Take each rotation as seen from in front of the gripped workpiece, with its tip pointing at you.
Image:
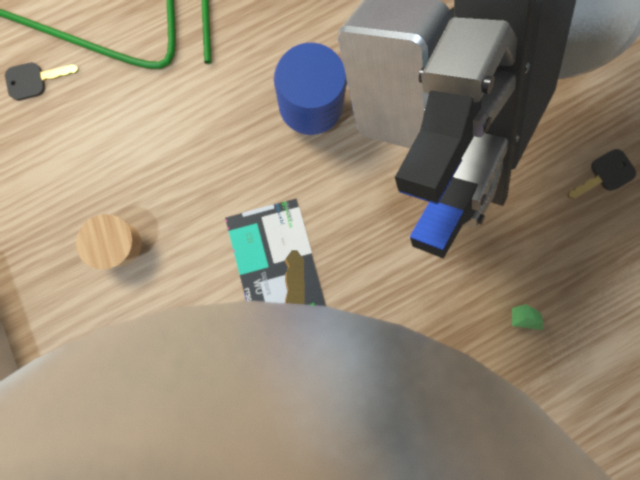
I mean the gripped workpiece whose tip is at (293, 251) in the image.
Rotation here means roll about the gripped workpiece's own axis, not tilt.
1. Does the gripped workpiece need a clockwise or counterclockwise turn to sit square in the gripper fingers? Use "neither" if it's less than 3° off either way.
clockwise

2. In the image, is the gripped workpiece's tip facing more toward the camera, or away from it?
away
